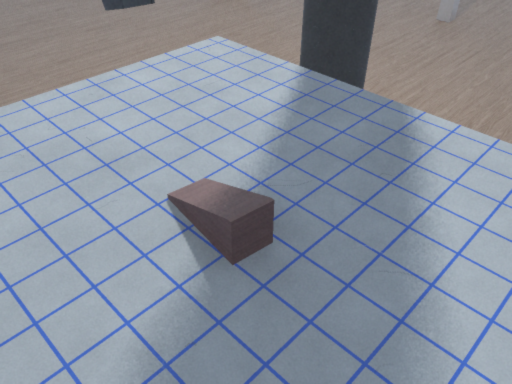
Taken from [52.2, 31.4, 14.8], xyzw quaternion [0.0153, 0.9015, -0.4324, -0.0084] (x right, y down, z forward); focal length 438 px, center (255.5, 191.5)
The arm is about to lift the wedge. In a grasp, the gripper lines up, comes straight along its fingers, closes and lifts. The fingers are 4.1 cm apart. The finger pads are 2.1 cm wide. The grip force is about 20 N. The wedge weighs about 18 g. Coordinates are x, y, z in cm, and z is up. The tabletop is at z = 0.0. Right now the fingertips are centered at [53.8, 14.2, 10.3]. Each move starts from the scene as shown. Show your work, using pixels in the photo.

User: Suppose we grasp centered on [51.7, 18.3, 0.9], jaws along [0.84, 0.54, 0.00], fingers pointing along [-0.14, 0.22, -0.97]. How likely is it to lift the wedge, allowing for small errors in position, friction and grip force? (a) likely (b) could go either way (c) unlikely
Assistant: Open fingertips: [216, 274] and [294, 234]
Their height above the table: 0.9 cm
Way in: clear.
The fingers overlap it by 1.9 cm from their tips.
Width at the pads: 2.2 cm
Once gripped, the pads press on it head-on.
Weight: about 18 g
Center of mass: [225, 213]
The pads can hold that.
Answer: a

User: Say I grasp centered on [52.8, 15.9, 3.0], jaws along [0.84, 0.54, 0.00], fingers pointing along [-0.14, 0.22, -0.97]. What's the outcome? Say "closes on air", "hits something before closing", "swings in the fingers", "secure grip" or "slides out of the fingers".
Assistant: Open fingertips: [188, 197] and [267, 165]
Their height above the table: 3.0 cm
Way in: clear.
Between the pads: nothing. They close 0.8 cm short of it.
Answer: closes on air

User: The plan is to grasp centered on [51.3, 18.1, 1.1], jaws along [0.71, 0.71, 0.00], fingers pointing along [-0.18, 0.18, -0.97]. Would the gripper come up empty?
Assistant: Open fingertips: [231, 272] and [294, 222]
Their height above the table: 1.1 cm
Way in: clear.
The fingers overlap it by 1.8 cm from their tips.
Width at the pads: 2.3 cm
Once gripped, the pads press on it about 5° from head-on.
Weight: about 18 g
Center of mass: [225, 213]
The pads can hold that.
Answer: No

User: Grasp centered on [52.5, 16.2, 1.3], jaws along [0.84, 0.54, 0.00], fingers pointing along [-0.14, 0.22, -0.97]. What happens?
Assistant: Open fingertips: [198, 231] and [273, 197]
Their height above the table: 1.3 cm
Way in: clear.
The fingers overlap it by 0.9 cm from their tips.
Width at the pads: 2.3 cm
Once gripped, the pads press on it head-on.
Weight: about 18 g
Center of mass: [225, 213]
The pads can hold that.
Answer: It's held firmly, and lifts cleanly.

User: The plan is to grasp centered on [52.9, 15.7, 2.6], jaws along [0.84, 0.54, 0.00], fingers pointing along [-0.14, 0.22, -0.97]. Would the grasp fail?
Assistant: Open fingertips: [187, 202] and [264, 171]
Their height above the table: 2.6 cm
Way in: clear.
Between the pads: nothing. They close 0.5 cm short of it.
Answer: Yes.
